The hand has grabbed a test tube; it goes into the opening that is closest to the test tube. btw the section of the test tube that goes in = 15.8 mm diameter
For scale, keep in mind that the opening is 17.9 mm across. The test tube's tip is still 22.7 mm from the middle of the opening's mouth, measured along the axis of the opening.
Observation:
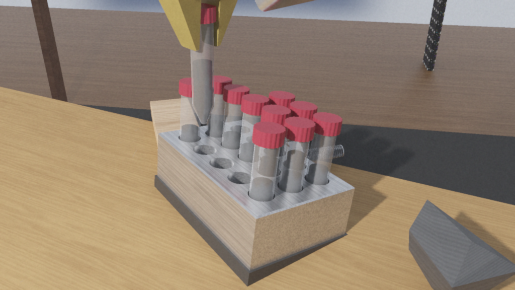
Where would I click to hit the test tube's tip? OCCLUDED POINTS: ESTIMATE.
[203, 123]
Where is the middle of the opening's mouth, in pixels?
[204, 149]
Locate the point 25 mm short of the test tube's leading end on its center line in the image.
[203, 91]
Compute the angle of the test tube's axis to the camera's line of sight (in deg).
65°
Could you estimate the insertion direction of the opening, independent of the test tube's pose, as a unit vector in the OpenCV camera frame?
[-0.10, 0.91, 0.40]
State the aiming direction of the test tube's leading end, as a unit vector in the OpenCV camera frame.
[-0.03, 0.88, 0.47]
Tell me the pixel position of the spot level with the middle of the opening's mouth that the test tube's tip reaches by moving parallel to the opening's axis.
[202, 150]
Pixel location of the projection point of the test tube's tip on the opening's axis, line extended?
[206, 122]
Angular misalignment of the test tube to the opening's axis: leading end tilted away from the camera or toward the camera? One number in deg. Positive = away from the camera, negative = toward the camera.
+4
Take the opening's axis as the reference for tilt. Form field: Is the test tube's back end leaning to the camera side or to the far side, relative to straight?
The back end leans 4° to the camera side.
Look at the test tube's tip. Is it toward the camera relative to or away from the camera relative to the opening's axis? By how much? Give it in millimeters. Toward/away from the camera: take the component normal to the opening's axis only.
Toward, 1.9 mm
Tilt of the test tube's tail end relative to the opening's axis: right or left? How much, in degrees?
Left, 4°
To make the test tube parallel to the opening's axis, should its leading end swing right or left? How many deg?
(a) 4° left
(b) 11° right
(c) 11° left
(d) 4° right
a
